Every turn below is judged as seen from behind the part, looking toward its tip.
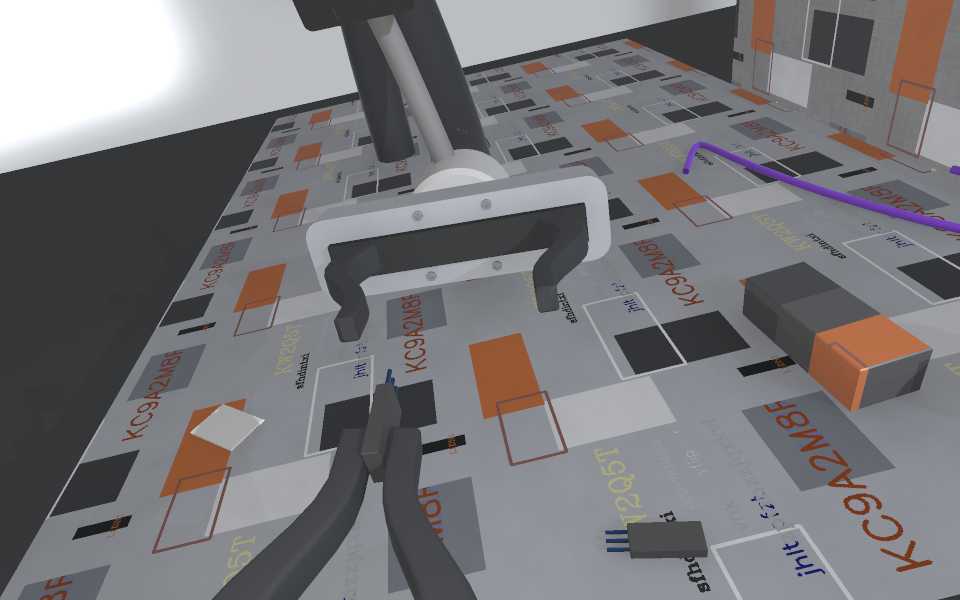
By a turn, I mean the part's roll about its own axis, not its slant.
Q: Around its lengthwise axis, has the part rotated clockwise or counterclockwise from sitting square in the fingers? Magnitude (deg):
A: counterclockwise, 9°
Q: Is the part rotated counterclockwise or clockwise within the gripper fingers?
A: counterclockwise
